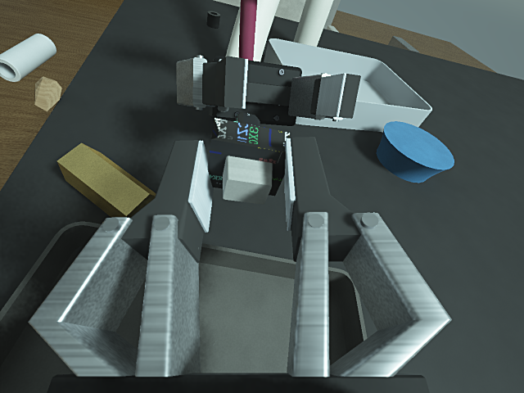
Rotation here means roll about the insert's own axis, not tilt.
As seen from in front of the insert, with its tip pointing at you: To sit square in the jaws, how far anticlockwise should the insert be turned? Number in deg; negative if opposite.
-16.4
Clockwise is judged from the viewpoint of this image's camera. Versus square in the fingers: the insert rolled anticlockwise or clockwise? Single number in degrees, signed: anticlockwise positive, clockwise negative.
-16.4
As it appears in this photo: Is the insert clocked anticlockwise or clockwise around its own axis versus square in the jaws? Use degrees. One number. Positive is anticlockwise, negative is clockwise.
-16.4
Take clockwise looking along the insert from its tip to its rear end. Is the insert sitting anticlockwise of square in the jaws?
yes
